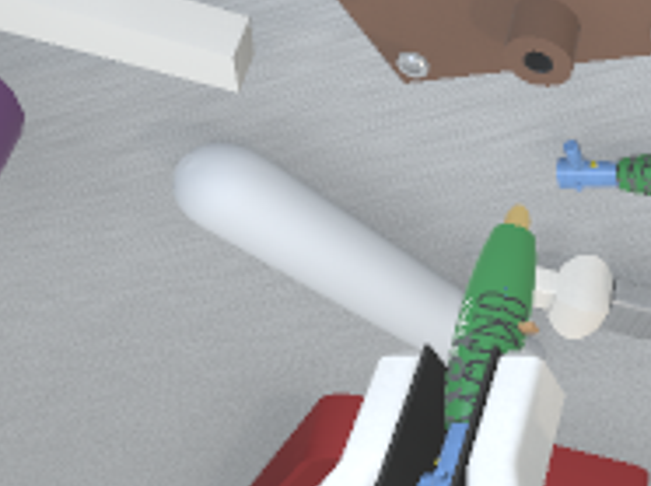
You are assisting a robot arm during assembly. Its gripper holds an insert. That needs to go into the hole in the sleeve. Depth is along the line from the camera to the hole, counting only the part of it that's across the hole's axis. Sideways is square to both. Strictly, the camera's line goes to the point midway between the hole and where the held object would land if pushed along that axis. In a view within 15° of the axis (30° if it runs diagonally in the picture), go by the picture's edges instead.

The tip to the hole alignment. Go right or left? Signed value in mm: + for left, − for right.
1.8

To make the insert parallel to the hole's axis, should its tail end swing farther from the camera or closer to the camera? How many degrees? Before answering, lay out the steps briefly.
If it were straight, the insert would be seen about 56° from end-on
It's seen about 57° from end-on
Its tail end leans 57 - 56 = 1° farther from the camera, so its tip points closer to the camera
Final answer: Closer, 1°

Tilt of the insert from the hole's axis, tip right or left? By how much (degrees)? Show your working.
Tip at (520, 208)
30 mm back along its center line: (480, 378)
If it were straight, that would be at (486, 378)
The difference has a component of 5.7 px left
At about 7.36 px/mm, that's 5.7 / 7.36 = 0.8 mm
Its tail end leans asin(0.8 / 30) = 2° that way, so its tip points right
Final answer: Right, 2°

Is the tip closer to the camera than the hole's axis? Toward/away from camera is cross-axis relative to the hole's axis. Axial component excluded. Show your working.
Tip at (520, 208), hole at (538, 62)
Gap along the axis ≈ 22.8 mm
Pushed straight in, it lands at (542, 99)
Its miss has a component of 34.4 px farther from the camera
Scale that way ≈ 4.01 px/mm
Offset = 34.4 / 4.01 = 8.6 mm
Final answer: No
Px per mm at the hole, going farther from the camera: 4.2
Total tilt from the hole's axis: 2°
